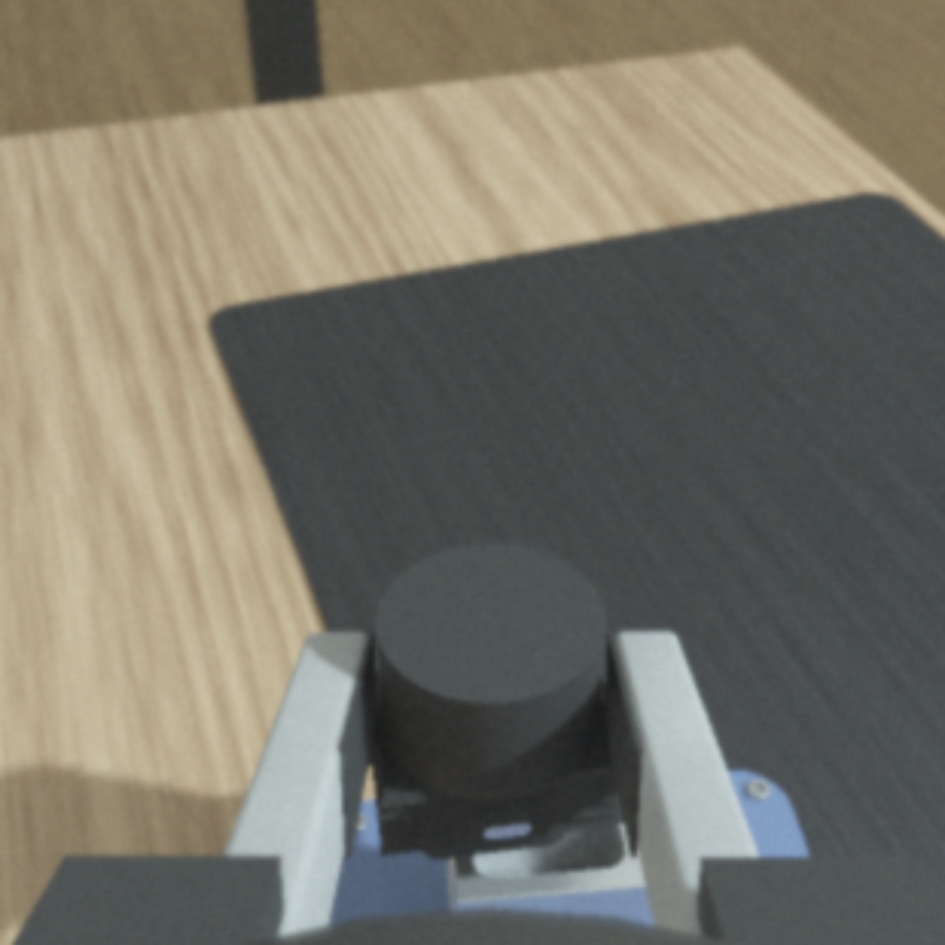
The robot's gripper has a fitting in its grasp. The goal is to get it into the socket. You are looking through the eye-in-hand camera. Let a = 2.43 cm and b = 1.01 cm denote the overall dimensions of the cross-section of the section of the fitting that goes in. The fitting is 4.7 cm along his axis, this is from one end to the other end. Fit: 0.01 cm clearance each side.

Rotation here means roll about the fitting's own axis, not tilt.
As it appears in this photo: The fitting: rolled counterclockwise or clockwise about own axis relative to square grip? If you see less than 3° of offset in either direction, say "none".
Counterclockwise
